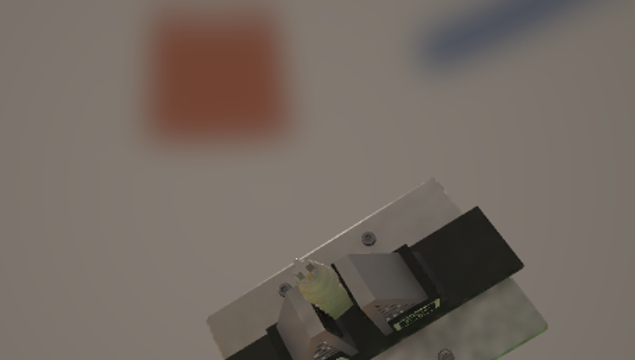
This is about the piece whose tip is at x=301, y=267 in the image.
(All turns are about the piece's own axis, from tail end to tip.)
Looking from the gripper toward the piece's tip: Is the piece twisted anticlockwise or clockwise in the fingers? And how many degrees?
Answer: 10° clockwise
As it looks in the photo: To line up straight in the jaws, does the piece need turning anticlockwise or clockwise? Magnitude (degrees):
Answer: 10° clockwise
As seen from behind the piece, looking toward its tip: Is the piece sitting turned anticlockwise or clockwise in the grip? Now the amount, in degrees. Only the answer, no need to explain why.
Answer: 10° clockwise
